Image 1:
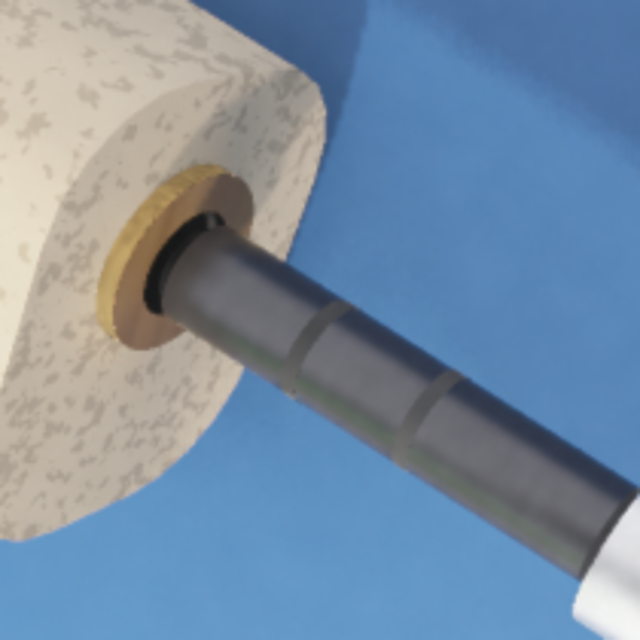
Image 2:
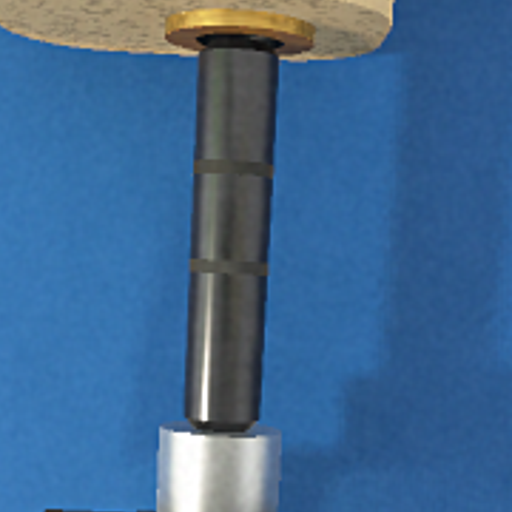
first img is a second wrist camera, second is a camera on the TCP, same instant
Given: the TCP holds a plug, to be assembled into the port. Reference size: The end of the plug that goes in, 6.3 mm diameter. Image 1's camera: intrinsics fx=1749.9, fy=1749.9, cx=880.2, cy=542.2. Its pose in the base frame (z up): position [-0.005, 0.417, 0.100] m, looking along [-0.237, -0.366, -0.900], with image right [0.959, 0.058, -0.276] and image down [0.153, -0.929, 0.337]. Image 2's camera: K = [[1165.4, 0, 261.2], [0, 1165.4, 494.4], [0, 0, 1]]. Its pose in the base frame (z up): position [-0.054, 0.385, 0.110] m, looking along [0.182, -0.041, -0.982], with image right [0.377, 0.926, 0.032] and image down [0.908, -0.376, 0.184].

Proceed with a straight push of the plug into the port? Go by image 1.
Yes. It's lined up and straight, so push it straight in.

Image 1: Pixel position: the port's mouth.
[185, 263]

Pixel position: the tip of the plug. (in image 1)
[187, 264]

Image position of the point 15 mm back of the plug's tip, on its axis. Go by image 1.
[404, 403]

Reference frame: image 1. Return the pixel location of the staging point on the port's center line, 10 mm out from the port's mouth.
[329, 354]

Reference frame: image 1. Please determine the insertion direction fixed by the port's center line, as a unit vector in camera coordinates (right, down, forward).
[-0.85, -0.53, 0.06]

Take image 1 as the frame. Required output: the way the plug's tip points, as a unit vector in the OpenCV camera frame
[-0.84, -0.53, 0.06]

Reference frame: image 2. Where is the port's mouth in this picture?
[239, 41]

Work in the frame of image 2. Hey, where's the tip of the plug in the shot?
[239, 43]

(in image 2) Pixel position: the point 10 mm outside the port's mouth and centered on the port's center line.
[234, 175]

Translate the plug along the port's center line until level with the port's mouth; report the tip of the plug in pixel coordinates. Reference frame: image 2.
[239, 41]

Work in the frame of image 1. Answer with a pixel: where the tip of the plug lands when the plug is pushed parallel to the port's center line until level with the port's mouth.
[184, 263]
